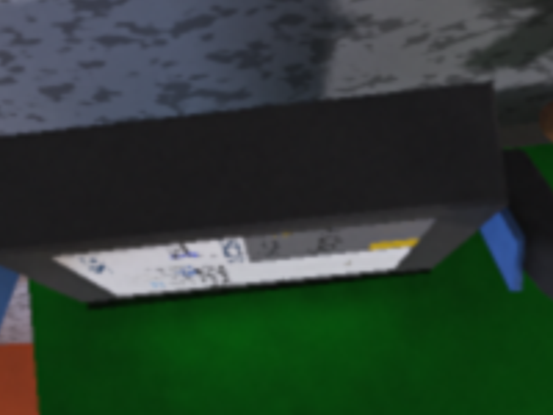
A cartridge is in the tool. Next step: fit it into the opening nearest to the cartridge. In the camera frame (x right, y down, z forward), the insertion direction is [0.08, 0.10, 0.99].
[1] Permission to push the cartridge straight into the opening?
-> Yes. It's lined up and straight, so push it straight in.

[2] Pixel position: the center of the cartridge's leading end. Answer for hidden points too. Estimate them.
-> (251, 244)

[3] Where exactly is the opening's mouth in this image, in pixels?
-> (253, 249)

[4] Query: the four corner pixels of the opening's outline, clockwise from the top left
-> (80, 227), (421, 187), (431, 272), (87, 310)

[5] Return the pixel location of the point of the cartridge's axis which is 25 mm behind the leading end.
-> (245, 216)

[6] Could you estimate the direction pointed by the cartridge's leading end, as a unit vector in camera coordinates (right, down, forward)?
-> [0.08, 0.09, 0.99]

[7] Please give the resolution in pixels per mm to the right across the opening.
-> 5.8

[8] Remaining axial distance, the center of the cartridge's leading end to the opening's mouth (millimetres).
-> Unclear from nearly end-on: about 0 to 15 mm. A side view would settle it.

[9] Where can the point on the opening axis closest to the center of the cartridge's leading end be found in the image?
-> (252, 245)

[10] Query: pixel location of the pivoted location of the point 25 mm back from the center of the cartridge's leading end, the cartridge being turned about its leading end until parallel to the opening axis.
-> (244, 216)

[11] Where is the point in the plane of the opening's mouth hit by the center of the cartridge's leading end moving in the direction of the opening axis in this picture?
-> (252, 248)
